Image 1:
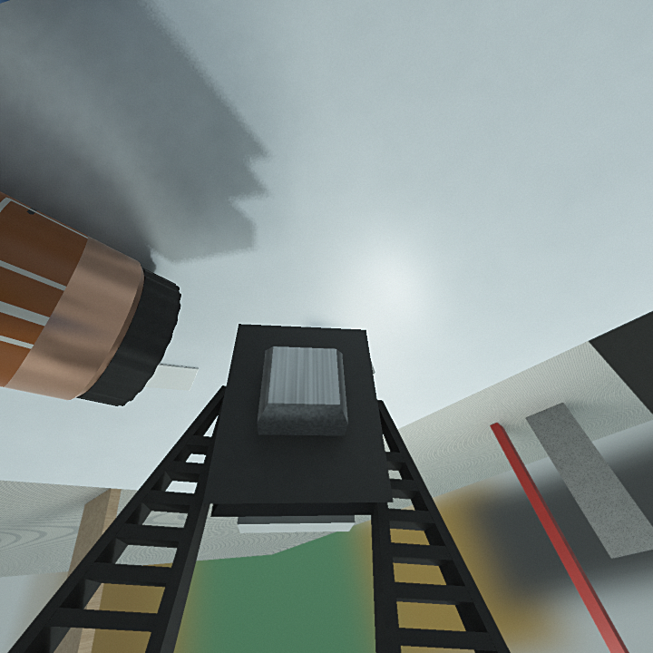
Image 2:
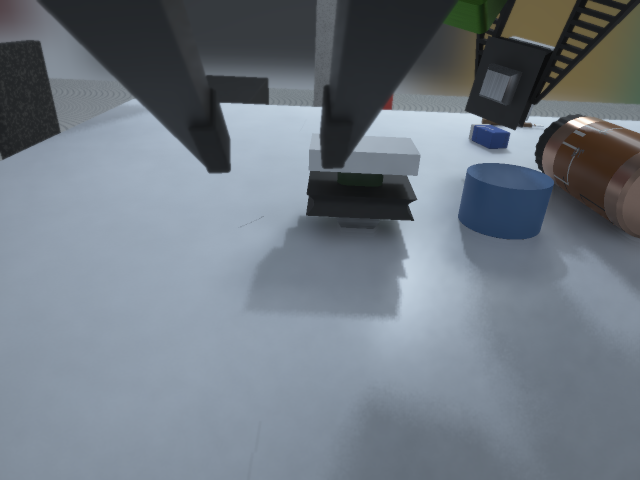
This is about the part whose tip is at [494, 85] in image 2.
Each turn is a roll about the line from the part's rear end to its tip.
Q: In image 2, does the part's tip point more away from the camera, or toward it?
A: toward
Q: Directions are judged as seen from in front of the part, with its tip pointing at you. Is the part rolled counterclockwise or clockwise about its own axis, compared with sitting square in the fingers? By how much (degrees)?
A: counterclockwise, 4.4°
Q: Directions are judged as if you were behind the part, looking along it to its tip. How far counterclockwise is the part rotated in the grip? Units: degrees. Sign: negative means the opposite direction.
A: -4.4
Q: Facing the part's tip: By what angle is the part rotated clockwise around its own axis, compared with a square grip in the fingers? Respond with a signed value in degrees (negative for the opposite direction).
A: -4.4
